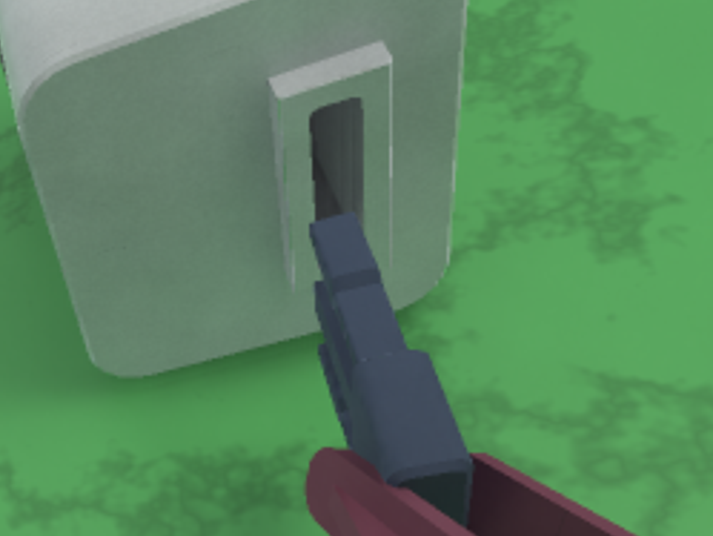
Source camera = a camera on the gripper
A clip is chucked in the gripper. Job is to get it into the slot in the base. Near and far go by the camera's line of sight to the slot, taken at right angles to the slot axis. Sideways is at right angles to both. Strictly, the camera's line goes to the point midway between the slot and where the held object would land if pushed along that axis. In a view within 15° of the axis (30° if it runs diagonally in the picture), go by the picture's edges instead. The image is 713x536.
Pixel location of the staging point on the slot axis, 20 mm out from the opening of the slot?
x=377, y=269
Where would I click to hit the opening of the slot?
x=338, y=190
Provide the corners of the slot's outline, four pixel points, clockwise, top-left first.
x=308, y=111, x=362, y=93, x=365, y=259, x=318, y=272
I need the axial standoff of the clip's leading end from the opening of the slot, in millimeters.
22.6 mm
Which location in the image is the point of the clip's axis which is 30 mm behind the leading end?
x=387, y=437
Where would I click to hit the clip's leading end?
x=335, y=289
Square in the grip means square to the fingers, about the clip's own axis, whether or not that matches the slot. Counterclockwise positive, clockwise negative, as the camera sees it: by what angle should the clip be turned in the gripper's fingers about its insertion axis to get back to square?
-25°
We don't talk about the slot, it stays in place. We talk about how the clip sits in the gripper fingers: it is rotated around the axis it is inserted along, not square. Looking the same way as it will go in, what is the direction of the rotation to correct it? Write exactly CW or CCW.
CW
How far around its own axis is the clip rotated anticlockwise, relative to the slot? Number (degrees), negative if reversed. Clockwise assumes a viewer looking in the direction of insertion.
0
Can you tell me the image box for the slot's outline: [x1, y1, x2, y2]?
[308, 93, 365, 272]
